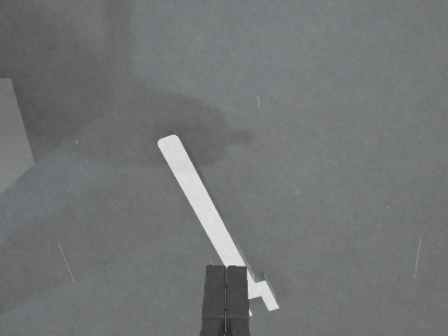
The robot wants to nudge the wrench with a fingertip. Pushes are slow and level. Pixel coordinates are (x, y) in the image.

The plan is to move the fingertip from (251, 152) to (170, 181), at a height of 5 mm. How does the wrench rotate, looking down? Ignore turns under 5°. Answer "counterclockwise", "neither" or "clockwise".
counterclockwise
